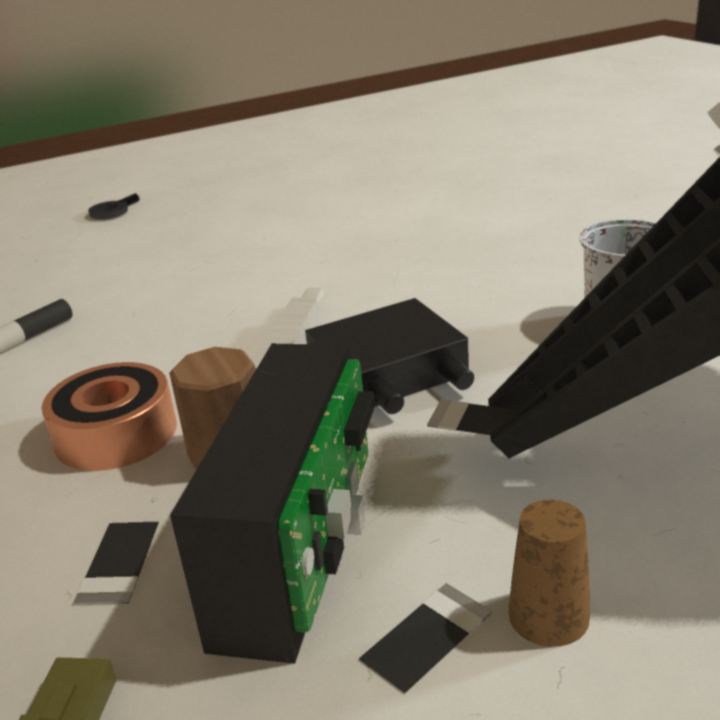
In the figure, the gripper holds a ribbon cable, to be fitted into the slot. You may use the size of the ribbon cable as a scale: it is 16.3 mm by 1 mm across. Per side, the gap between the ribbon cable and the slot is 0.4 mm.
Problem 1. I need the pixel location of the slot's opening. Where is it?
[368, 418]

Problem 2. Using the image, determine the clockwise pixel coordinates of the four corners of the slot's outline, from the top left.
[373, 400], [373, 405], [362, 437], [362, 432]

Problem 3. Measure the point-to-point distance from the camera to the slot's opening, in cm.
26.7 cm

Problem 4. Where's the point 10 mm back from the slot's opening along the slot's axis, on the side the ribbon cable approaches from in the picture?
[400, 419]

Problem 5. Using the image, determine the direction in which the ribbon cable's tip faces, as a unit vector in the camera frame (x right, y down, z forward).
[-0.94, -0.11, 0.33]

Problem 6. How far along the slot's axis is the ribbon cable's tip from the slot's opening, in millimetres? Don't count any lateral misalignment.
15.6 mm

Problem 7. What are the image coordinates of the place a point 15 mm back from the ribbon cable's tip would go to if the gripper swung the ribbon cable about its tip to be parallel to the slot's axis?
[478, 414]

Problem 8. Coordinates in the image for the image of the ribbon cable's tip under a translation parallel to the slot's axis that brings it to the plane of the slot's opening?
[388, 410]

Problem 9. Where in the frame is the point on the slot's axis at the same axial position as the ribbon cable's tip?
[418, 420]

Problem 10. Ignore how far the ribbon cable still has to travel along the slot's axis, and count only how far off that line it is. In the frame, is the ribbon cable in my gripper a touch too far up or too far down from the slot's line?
up

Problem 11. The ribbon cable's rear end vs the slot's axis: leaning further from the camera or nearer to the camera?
Nearer

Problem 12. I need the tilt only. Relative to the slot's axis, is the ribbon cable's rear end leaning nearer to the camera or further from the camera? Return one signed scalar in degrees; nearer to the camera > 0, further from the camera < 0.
8

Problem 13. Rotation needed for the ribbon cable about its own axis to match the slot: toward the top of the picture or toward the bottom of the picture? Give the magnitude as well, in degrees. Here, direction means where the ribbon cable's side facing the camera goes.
1° down

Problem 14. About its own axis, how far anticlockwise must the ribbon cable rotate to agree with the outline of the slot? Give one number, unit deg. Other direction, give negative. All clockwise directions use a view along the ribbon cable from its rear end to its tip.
1

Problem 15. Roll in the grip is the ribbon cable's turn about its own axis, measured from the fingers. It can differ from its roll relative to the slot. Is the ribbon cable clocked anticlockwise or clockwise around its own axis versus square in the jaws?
Anticlockwise

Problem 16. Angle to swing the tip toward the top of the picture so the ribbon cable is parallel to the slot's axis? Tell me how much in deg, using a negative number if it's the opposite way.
-5

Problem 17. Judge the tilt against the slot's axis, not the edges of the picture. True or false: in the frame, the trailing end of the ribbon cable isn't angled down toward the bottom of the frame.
False

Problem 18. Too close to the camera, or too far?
Too far.

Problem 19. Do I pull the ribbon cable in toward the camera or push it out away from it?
Pull it in toward the camera, 33.8 mm.
